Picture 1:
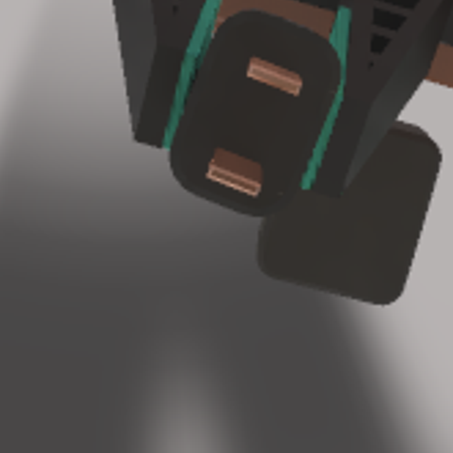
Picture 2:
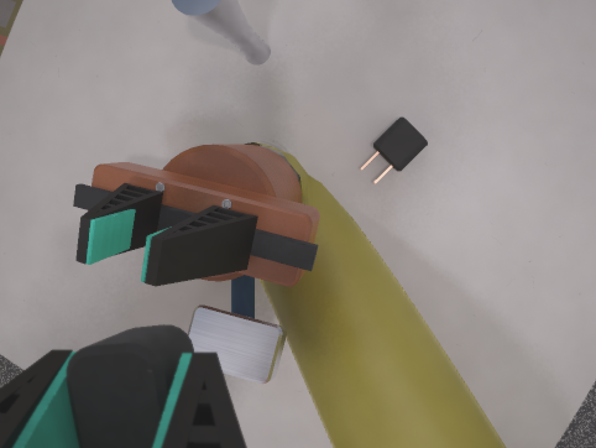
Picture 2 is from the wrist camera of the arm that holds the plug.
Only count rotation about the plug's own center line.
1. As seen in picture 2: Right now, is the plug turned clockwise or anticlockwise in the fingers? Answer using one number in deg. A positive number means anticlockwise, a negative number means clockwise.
6
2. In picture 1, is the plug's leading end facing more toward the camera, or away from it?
Toward
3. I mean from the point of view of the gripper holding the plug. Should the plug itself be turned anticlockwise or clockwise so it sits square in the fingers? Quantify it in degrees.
6° clockwise
